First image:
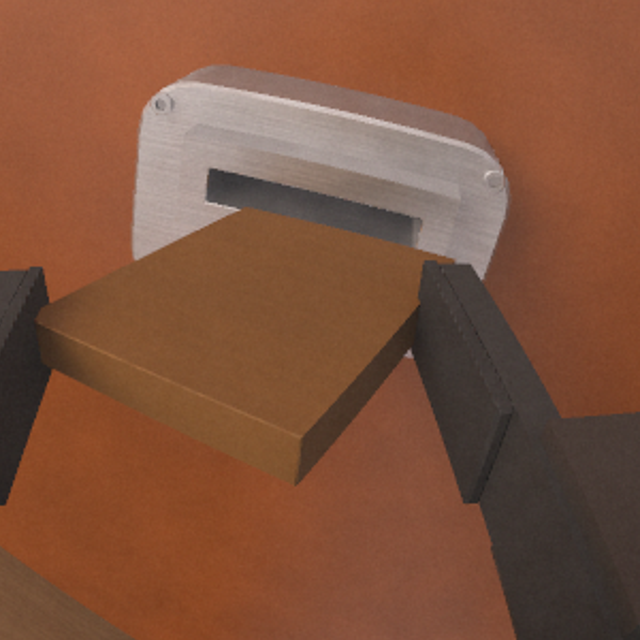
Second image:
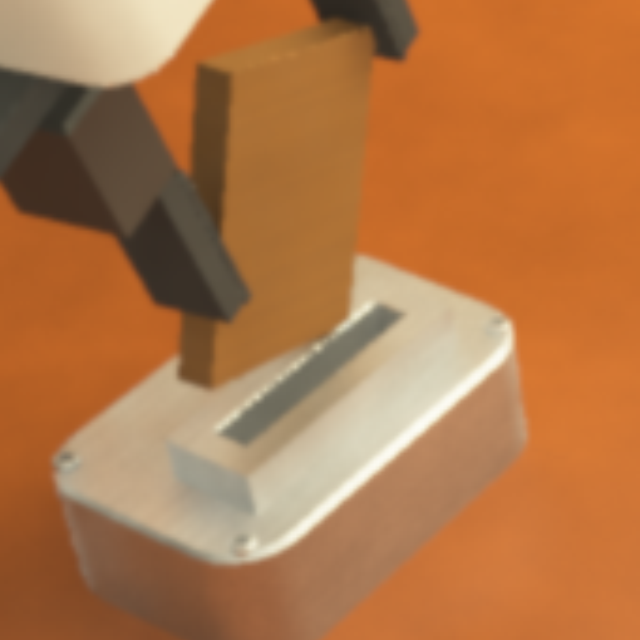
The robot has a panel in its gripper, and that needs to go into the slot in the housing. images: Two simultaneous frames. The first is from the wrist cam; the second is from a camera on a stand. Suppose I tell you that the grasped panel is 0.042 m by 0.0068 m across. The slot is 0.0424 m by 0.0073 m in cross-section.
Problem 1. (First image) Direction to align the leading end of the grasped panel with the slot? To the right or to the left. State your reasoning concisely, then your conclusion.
Leading end at (343, 247), slot at (312, 209)
Gap along the axis ≈ 9.0 mm
Pushed straight in, it lands at (347, 228)
Its miss has a component of 38.7 px to the right
Scale that way ≈ 5.17 px/mm
Offset = 38.7 / 5.17 = 7.5 mm
Final answer: left
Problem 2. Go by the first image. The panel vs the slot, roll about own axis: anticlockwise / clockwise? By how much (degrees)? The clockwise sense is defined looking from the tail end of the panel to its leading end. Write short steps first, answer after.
Across its leading end, its midline runs from (246, 222) to (453, 277)
Matched to the slot, that would run from (247, 207) to (448, 294)
So it's rolled about 9° anticlockwise
Final answer: anticlockwise, 9°
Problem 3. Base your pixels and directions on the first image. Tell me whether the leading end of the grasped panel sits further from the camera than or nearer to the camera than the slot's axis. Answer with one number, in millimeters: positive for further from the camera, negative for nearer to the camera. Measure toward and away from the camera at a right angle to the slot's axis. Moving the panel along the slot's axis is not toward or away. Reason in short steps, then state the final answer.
The first image: leading end at (343, 247), slot at (312, 209)
The second image: leading end at (266, 350), slot at (312, 371)
Let g be the gap along the axis, d the offset away from the first image's camera, and s the offset to the right in the first image
s ≈ 7.5 mm
In the first image it looks 4.4 mm out along the axis: 0.38 g + 0.92 d - 0.07 s = 4.4
In the second image it looks 5.0 mm out along the axis: 0.79 g + 0.48 d - 0.38 s = 5.0
Solving: g = 8.9 mm, d = 1.7 mm
Final answer: +1.7
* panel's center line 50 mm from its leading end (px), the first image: (165, 375)
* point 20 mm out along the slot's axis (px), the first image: (296, 253)
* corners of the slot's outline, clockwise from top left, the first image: (209, 168), (423, 220), (413, 253), (205, 202)
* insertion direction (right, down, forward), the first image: [0.33, -0.51, 0.79]
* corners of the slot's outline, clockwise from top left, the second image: (214, 431), (374, 301), (405, 314), (245, 446)
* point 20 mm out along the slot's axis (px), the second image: (293, 280)
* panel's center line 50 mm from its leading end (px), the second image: (287, 69)
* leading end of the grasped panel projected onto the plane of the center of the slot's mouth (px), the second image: (275, 390)
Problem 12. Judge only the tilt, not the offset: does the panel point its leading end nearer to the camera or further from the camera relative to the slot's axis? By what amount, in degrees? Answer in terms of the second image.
nearer, 14°
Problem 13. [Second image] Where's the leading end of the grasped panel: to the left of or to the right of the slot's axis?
left
